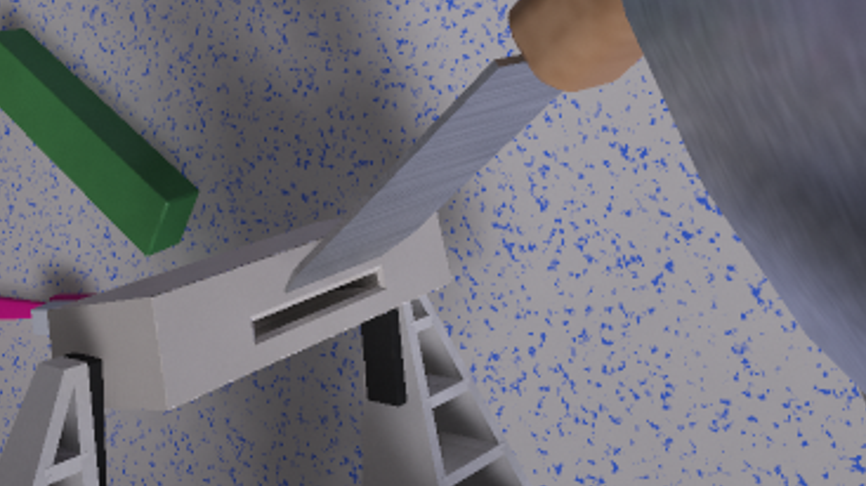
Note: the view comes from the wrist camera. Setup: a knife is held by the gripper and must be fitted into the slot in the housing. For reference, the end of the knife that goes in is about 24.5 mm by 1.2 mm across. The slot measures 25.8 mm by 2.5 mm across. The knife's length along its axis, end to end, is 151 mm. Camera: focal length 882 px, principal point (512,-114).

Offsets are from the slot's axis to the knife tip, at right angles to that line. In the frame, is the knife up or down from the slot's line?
It's up from the line in the frame.
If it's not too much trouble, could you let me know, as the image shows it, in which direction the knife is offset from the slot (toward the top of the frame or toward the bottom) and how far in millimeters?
Toward the top of the frame, 4.4 mm
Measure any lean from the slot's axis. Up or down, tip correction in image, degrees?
Up 22°
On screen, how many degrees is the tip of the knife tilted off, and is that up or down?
22°, down
